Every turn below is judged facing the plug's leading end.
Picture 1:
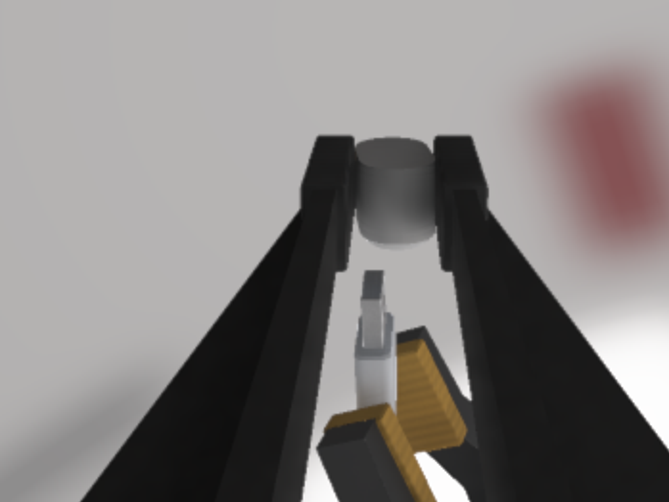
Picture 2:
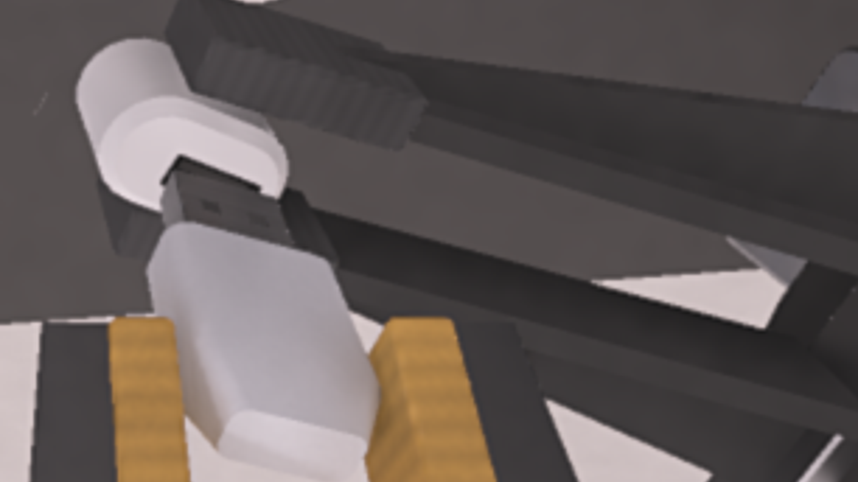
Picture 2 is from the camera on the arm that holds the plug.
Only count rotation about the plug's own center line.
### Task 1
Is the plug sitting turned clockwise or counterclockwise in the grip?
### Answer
Counterclockwise
